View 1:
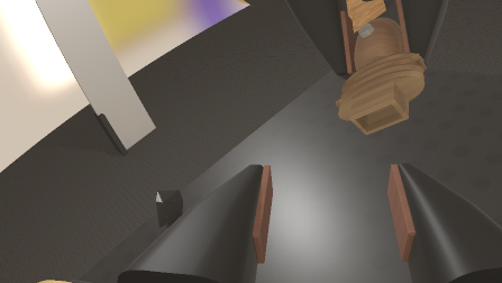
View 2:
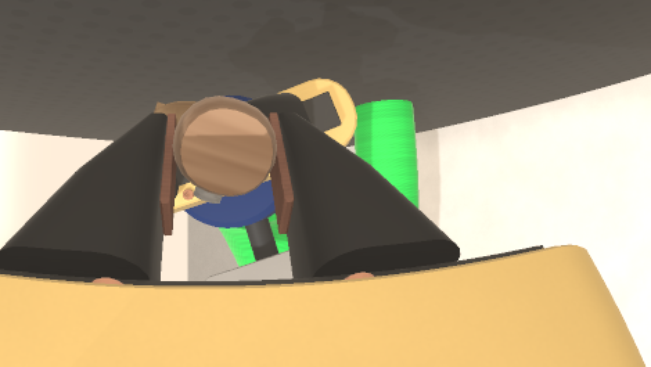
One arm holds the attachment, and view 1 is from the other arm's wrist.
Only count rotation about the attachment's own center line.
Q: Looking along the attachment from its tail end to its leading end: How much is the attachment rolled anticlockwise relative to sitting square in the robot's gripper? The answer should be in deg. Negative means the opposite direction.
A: -18

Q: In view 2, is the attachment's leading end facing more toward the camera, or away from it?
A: away
